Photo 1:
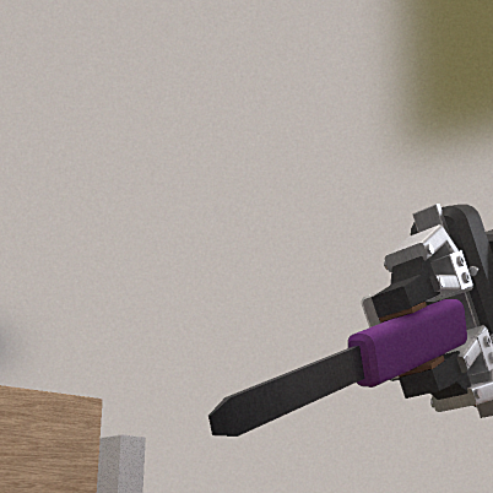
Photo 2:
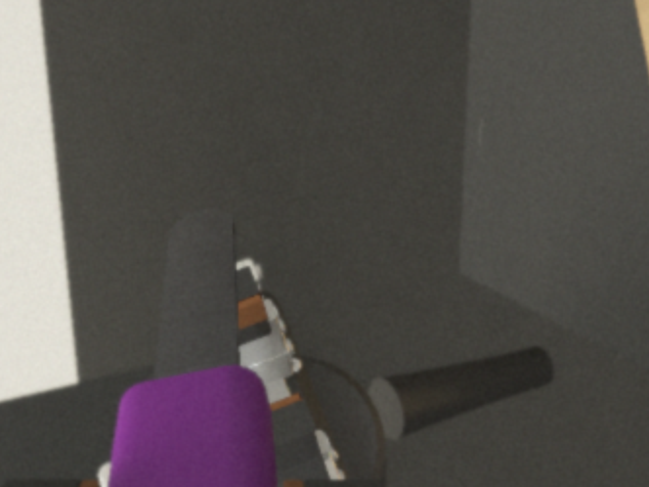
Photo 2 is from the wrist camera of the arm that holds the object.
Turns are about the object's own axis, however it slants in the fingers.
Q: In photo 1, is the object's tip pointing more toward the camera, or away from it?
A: Toward

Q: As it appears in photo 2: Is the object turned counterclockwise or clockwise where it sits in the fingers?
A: Counterclockwise

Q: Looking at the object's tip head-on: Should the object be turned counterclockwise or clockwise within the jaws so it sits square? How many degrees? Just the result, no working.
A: Counterclockwise, 12 degrees

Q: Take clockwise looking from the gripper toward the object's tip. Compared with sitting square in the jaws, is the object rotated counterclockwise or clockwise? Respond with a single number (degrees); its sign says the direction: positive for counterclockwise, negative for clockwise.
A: 12
